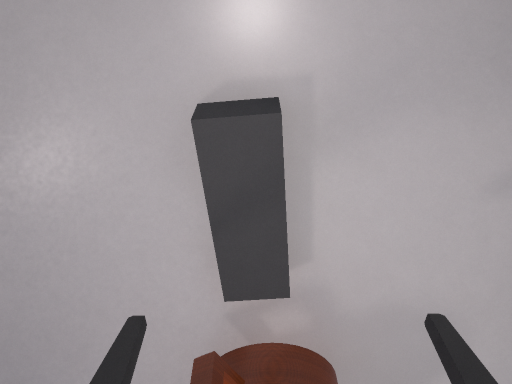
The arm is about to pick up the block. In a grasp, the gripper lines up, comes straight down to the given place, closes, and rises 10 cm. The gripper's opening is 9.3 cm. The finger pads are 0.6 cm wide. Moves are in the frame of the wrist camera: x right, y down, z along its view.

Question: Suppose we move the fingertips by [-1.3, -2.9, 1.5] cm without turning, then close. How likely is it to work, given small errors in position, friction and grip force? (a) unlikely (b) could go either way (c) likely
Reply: a

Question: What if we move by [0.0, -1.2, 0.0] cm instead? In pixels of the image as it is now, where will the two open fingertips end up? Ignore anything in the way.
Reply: [145, 283] and [425, 281]

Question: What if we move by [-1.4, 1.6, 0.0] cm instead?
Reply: [103, 368] and [383, 366]

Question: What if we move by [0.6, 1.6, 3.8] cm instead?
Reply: [185, 325] and [397, 323]

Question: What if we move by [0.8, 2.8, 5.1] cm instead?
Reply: [195, 341] and [391, 340]

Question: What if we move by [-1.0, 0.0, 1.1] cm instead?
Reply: [126, 309] and [382, 307]
